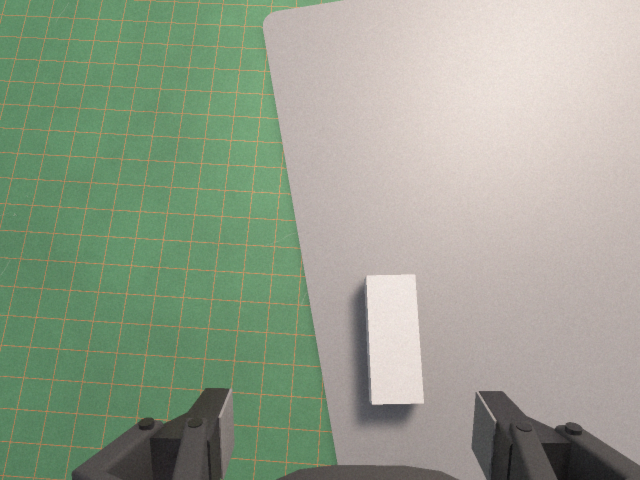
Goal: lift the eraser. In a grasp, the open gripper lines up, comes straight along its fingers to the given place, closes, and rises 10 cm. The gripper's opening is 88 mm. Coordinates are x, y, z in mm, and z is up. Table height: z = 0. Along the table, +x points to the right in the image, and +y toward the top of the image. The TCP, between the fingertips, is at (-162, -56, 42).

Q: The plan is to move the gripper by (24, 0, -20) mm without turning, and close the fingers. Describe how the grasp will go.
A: The fingers miss it, and close on air.
